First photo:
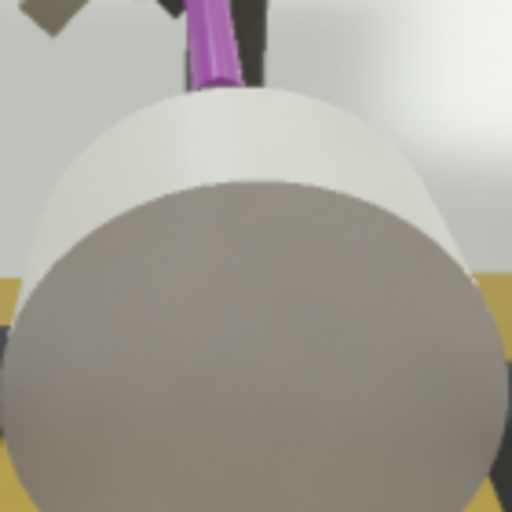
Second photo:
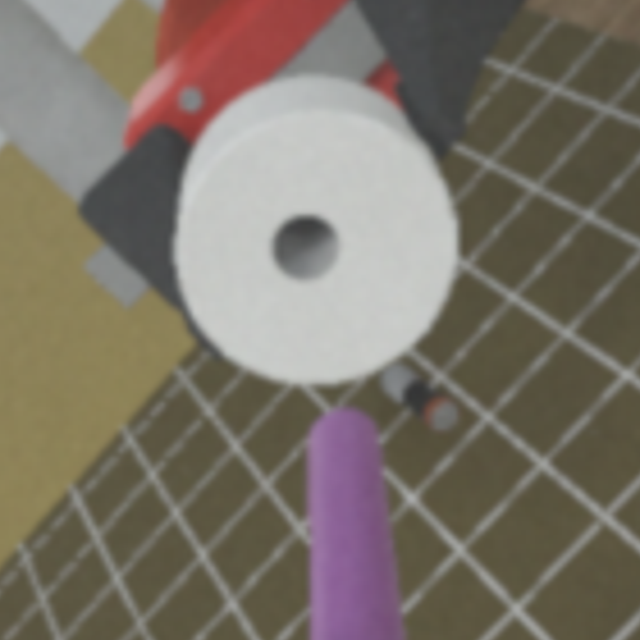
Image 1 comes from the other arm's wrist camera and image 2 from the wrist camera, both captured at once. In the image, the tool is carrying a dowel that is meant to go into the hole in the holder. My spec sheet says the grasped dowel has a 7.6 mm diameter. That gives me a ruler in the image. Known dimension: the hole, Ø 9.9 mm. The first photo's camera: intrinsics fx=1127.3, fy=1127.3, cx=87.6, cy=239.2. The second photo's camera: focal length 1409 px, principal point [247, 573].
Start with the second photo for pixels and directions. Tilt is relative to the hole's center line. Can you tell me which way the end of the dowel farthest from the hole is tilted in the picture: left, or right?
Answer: Left
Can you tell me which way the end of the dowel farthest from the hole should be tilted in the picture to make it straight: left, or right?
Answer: Right
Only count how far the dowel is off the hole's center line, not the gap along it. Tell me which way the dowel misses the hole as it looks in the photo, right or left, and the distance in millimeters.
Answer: Right, 1 millimeter
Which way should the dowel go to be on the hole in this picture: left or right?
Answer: left
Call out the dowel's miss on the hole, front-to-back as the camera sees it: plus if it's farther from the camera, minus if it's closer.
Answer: +3 mm
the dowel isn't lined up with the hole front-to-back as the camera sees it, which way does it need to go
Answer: forward, toward the camera
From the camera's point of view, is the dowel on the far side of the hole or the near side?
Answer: The far side
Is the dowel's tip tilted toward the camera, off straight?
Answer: No.
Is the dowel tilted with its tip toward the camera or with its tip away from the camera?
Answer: It's tilted 4.8° with its tip away from the camera.
